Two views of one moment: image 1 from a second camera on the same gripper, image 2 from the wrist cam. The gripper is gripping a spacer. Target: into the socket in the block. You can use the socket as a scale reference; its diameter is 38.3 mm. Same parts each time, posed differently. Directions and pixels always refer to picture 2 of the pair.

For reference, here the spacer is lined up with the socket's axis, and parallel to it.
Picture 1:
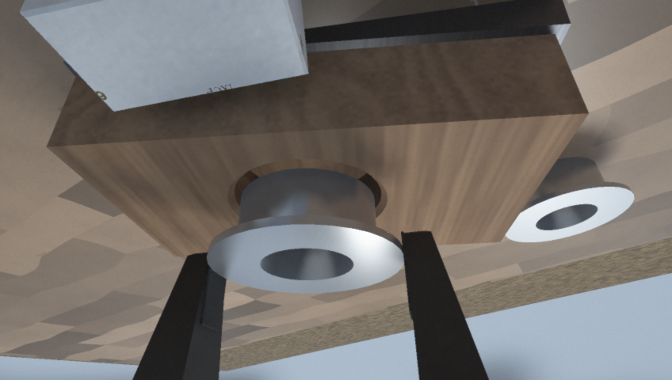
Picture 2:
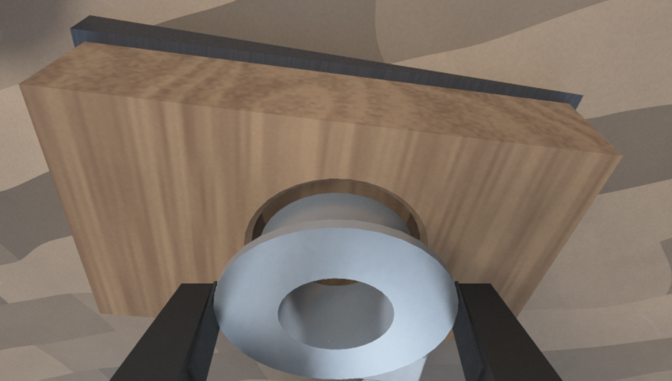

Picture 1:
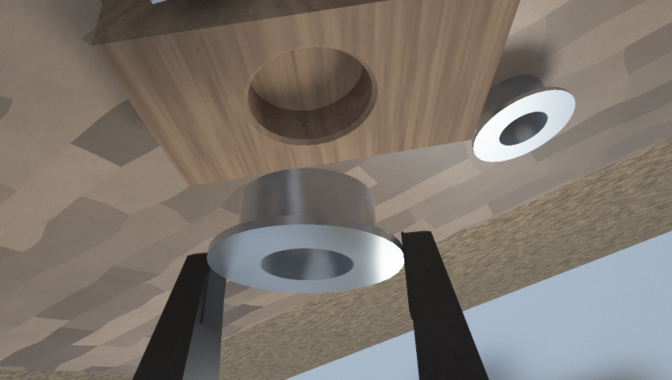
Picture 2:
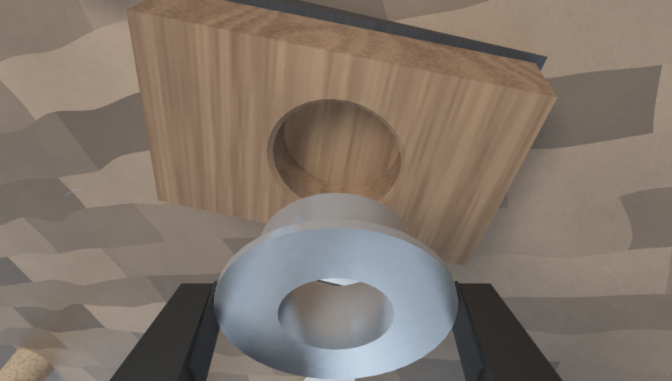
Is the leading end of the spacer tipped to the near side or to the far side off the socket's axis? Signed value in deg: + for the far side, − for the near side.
+2.2
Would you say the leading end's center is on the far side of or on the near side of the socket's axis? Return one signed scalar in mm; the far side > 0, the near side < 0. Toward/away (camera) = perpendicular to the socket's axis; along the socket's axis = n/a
-1.0
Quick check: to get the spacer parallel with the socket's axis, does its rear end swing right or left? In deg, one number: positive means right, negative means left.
-8.1
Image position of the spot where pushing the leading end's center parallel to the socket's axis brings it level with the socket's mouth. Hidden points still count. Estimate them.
(353, 165)
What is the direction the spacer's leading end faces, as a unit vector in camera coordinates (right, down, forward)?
[0.00, -0.61, 0.80]

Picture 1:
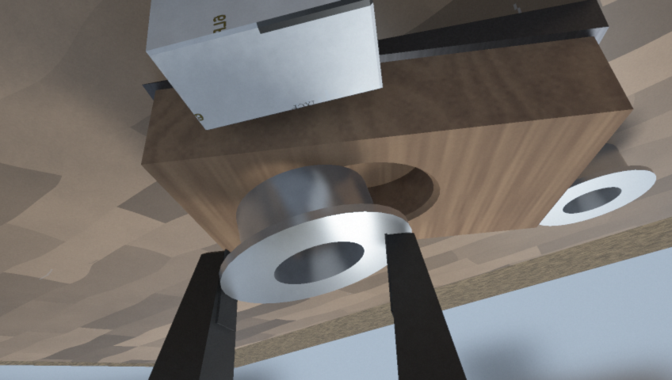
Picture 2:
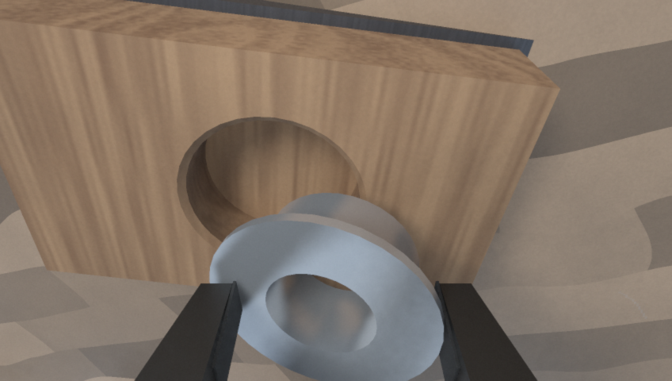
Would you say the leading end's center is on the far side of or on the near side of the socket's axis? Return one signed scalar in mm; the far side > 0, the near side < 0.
+8.8
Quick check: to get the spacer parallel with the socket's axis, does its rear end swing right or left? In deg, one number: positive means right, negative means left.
+12.8
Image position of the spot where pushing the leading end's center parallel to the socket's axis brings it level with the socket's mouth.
(342, 243)
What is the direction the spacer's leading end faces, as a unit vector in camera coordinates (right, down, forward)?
[0.27, -0.56, 0.78]

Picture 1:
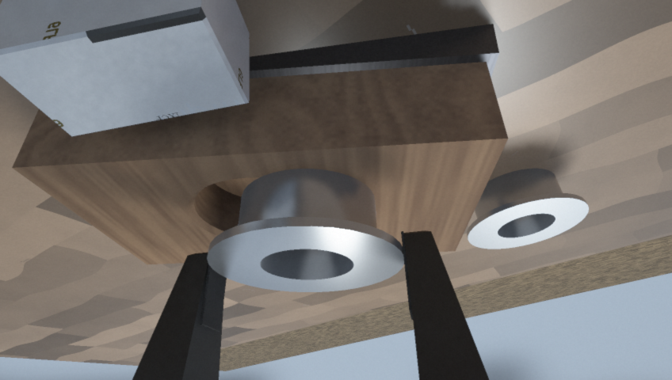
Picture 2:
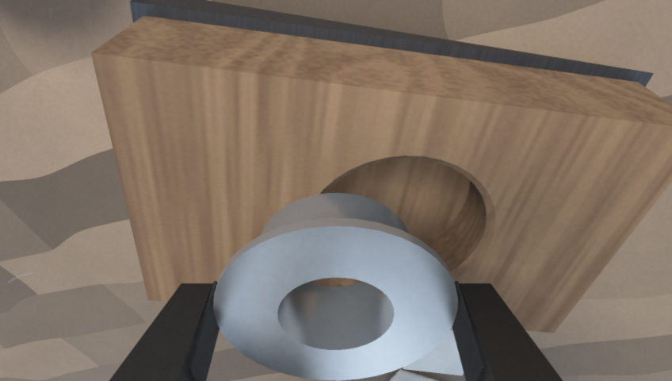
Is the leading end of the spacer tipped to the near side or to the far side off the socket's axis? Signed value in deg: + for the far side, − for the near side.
+0.7
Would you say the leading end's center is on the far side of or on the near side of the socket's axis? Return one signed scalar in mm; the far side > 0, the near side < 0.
+3.8
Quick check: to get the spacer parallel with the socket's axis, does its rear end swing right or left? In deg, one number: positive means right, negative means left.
-0.6
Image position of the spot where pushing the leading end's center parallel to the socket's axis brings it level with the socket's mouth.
(335, 252)
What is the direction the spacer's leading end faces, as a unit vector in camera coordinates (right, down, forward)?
[-0.01, -0.60, 0.80]

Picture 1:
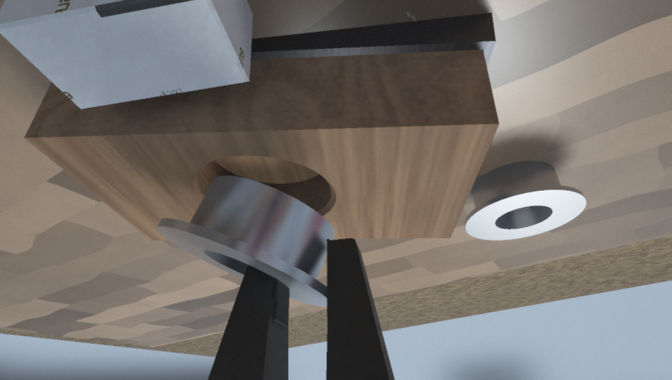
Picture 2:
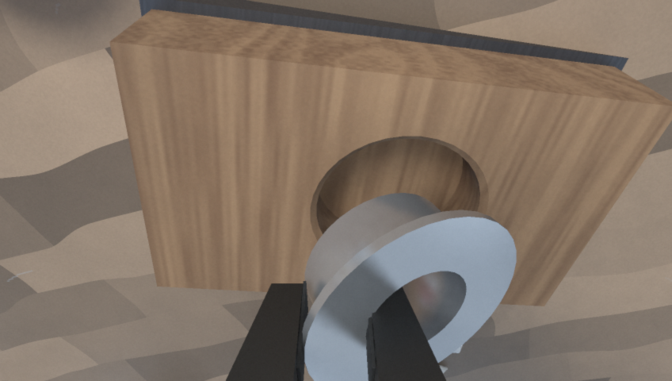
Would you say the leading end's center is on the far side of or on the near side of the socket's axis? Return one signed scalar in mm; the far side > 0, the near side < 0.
+4.3
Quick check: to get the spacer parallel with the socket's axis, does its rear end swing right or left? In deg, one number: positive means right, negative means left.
-20.5
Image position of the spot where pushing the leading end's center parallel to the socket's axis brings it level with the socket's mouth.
(373, 233)
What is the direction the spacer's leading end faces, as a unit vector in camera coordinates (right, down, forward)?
[-0.39, -0.53, 0.75]

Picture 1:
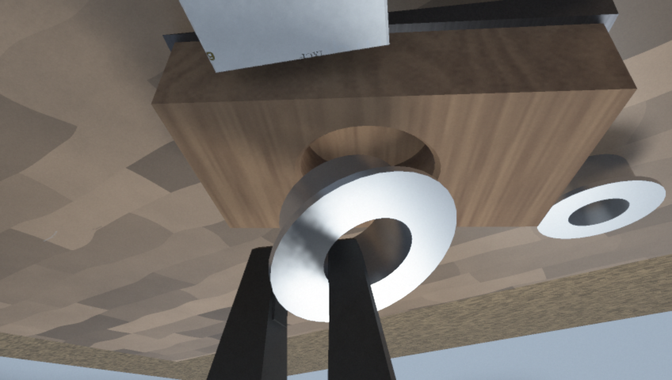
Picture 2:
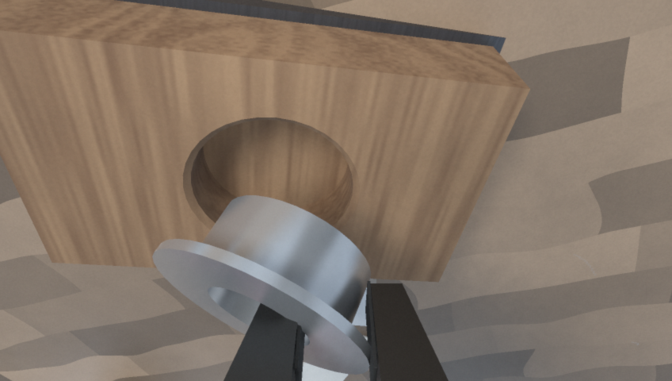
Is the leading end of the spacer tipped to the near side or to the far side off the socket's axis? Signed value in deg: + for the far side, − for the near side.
-18.1
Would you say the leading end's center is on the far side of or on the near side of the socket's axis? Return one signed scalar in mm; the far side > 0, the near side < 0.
+2.9
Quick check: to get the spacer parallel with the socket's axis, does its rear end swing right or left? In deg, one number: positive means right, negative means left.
+23.5
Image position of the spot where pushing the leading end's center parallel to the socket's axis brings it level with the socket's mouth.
(298, 204)
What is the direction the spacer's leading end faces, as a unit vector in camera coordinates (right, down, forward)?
[0.40, -0.75, 0.53]
